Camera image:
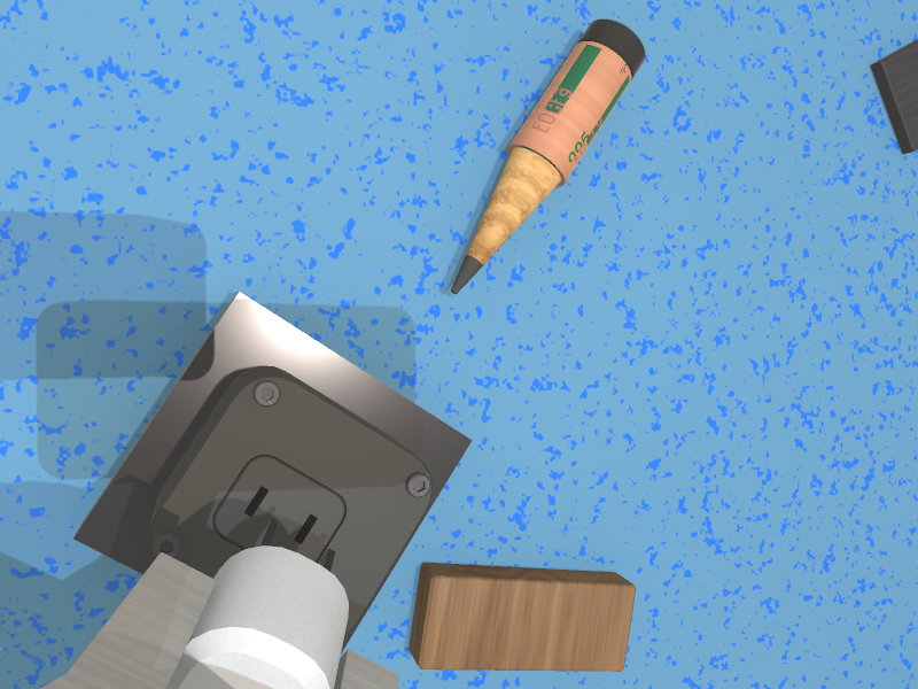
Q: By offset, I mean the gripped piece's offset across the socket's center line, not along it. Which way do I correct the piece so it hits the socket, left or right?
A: left

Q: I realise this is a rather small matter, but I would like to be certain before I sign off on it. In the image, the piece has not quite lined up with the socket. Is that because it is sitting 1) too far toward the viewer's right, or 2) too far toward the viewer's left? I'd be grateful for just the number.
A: 1

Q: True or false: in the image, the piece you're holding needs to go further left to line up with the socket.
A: True

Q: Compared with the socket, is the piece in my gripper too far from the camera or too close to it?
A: It's too far from the camera.

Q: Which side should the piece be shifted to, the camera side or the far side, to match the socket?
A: The camera side, 1.2 mm.

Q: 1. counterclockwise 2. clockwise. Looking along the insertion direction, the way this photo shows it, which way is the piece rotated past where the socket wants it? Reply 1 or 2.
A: 1

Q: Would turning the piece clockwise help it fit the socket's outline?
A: Yes.

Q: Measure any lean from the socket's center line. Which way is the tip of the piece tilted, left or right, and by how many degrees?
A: Right, 21 degrees

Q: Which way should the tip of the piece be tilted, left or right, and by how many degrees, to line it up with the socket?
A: Left, 21 degrees

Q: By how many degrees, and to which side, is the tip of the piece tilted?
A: 21° to the right

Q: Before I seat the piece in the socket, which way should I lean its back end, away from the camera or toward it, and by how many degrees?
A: Toward the camera, by 11 degrees.

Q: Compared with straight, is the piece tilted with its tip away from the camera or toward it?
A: It's tilted with its tip toward the camera.

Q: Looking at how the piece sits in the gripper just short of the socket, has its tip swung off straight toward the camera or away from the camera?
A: Its tip has swung 11° toward the camera.
